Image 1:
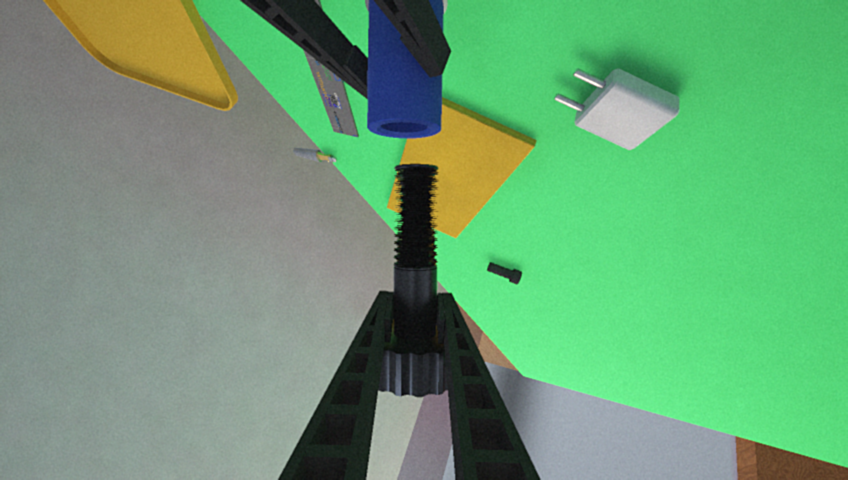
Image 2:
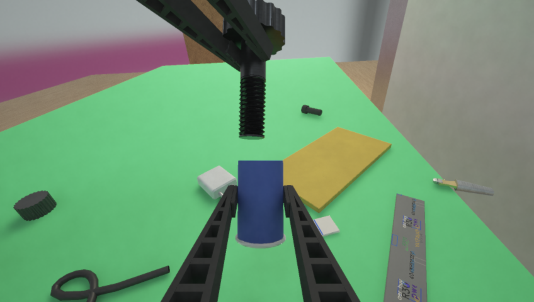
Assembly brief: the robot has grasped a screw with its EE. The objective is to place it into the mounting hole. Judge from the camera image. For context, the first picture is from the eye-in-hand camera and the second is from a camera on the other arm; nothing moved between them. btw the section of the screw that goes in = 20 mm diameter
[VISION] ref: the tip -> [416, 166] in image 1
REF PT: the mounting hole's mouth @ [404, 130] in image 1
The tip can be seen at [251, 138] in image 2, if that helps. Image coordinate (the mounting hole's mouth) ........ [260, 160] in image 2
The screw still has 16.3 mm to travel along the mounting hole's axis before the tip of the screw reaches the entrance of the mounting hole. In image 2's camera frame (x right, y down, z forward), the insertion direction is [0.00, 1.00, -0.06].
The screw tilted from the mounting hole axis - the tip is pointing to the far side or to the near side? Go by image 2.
Near side

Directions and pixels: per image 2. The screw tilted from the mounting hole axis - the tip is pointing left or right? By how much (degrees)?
1° left

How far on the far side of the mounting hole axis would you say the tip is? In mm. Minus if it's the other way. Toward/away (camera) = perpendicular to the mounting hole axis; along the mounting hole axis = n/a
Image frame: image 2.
1.3

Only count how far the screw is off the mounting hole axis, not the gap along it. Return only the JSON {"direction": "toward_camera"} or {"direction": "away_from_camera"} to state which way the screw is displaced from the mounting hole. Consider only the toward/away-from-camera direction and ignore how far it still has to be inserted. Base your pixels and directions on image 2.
{"direction": "away_from_camera"}
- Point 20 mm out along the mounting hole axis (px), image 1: [403, 175]
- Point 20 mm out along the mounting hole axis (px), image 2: [260, 132]
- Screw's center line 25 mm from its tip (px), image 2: [252, 104]
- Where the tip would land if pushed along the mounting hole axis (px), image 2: [251, 160]
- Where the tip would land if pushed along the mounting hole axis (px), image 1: [417, 128]

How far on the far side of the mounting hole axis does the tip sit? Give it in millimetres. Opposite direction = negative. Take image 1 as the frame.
-3.6

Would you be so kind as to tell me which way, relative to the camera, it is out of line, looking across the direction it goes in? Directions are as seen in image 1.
Toward the camera
